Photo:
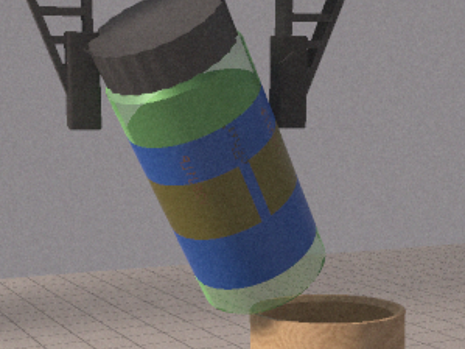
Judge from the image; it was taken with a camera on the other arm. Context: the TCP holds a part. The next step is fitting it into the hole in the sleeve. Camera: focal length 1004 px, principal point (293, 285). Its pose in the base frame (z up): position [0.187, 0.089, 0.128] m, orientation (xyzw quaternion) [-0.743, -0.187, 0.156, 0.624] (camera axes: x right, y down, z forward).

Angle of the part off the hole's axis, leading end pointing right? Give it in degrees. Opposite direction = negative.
18

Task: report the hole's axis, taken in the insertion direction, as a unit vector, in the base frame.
[0.00, 0.00, -1.00]

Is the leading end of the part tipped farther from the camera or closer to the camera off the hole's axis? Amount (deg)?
28° farther

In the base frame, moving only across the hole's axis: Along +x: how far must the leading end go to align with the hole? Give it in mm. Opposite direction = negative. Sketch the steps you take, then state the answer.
Move right ≈ 20.7 mm, along [0.88, 0.47, 0.00]
Move farther from the camera ≈ 4.0 mm, along [-0.47, 0.88, 0.00]
x: 20.7 × 0.88 + 4.0 × -0.47 = 16.3 mm
So: 16.3

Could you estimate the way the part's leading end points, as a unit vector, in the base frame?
[0.07, 0.54, -0.84]

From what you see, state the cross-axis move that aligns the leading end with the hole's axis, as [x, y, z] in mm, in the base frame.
[16.5, 13.2, 0.0]

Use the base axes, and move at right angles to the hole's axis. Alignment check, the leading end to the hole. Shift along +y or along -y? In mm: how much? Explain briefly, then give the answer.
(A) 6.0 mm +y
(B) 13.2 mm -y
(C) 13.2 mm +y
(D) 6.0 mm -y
Move right ≈ 20.7 mm, along [0.88, 0.47, 0.00]
Move farther from the camera ≈ 4.0 mm, along [-0.47, 0.88, 0.00]
y: 20.7 × 0.47 + 4.0 × 0.88 = 13.2 mm
So: C
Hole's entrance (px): (327, 308)
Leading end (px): (266, 274)
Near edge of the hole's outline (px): (329, 322)
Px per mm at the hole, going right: 2.9
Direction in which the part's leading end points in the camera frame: [0.32, 0.75, 0.58]
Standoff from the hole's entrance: 12.2 mm
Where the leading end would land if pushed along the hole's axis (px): (266, 310)
